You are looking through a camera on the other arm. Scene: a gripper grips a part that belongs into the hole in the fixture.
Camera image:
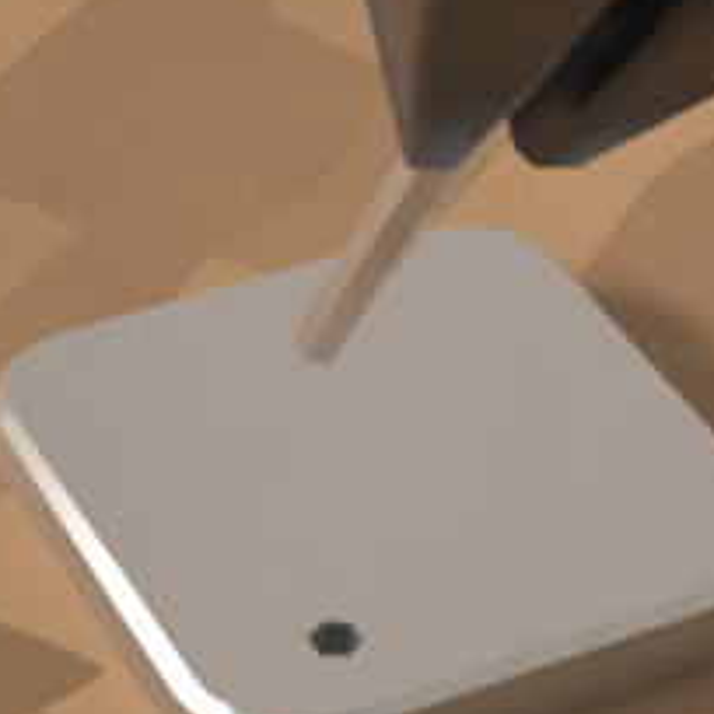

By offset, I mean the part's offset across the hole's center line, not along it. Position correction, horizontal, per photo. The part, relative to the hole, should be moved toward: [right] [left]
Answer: Right
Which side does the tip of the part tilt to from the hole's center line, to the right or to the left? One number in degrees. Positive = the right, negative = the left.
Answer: -17.1
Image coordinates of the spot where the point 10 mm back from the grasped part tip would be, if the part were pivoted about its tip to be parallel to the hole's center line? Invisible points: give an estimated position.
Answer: (319, 200)
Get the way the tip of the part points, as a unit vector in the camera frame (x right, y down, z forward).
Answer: [-0.33, 0.42, 0.85]
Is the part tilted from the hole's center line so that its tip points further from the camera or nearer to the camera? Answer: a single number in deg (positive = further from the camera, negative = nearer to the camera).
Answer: 22.5
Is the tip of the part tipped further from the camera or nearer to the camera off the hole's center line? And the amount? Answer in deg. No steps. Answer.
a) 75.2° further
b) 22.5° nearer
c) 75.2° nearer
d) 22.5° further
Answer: d
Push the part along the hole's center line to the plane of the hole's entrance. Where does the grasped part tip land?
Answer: (315, 645)
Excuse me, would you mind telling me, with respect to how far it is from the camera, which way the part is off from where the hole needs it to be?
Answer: Too near the camera
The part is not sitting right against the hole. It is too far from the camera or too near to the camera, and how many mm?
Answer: Too near to the camera, by 1 mm.
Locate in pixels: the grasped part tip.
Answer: (318, 343)
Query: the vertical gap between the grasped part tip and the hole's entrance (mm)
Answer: 24
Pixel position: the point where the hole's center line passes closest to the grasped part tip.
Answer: (340, 337)
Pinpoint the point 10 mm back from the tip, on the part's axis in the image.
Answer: (372, 257)
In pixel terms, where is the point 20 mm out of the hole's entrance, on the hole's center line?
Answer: (339, 388)
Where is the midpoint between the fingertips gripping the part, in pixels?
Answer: (462, 75)
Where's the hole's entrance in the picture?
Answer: (336, 639)
